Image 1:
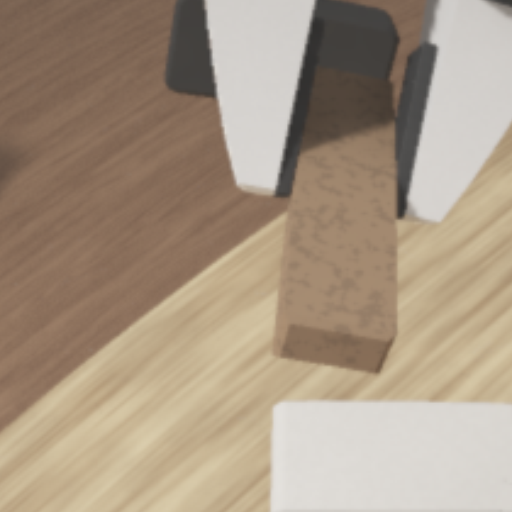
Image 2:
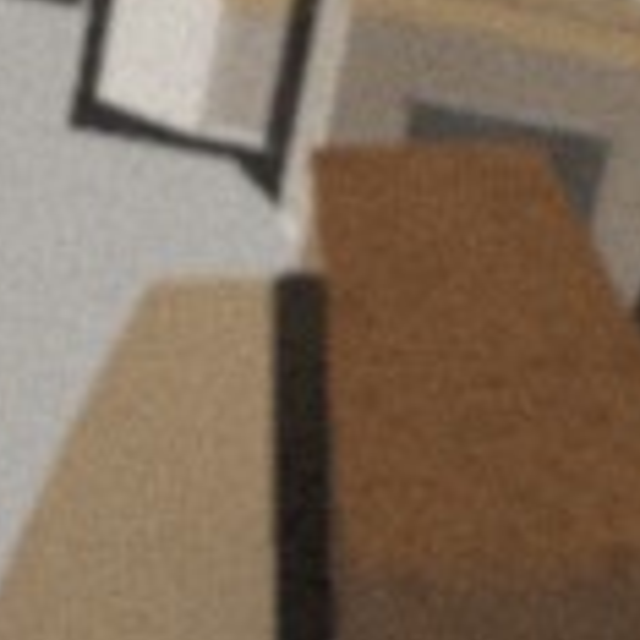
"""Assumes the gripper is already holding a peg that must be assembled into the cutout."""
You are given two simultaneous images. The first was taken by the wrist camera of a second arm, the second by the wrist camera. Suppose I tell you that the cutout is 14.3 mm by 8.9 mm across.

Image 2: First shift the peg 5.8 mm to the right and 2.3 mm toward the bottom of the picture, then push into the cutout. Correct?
Not yet. Swing the peg's tail end 3 degrees to the left, pivoting on its tip. Roll it 11 degrees clockwise, as seen from its tail end. Then make that move, and push it straight in.
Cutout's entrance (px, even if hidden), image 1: (391, 452)
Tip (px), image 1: (333, 349)
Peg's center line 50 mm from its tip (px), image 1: (344, 113)
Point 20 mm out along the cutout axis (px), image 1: (382, 317)
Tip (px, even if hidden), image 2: (421, 208)
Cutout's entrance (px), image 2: (499, 182)
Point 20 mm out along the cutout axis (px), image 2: (520, 267)
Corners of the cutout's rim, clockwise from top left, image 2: (412, 99), (614, 142), (584, 262), (385, 221)
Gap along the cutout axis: 15.7 mm
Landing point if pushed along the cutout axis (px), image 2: (416, 148)
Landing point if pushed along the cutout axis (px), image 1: (335, 457)
